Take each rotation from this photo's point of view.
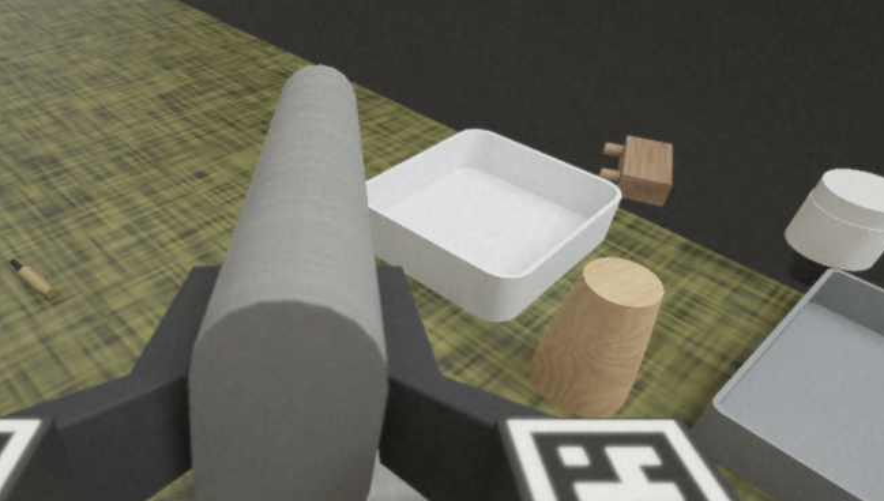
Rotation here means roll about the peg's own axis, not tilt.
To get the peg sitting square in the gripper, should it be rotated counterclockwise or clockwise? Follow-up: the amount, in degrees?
counterclockwise, 5.4 degrees
